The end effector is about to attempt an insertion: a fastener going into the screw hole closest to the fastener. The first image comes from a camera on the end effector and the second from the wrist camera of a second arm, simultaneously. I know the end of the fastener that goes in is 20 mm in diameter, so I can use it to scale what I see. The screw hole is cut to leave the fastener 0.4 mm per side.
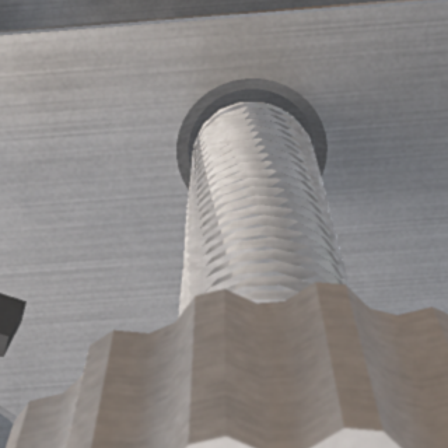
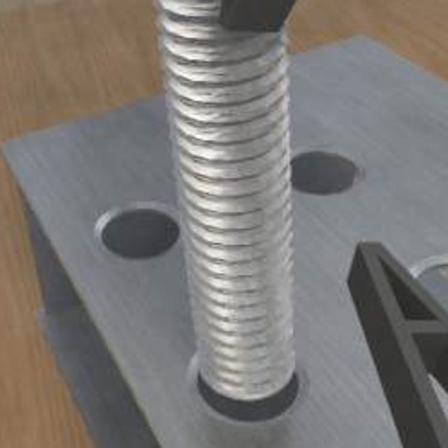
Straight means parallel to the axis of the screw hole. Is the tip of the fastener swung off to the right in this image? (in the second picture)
Yes.
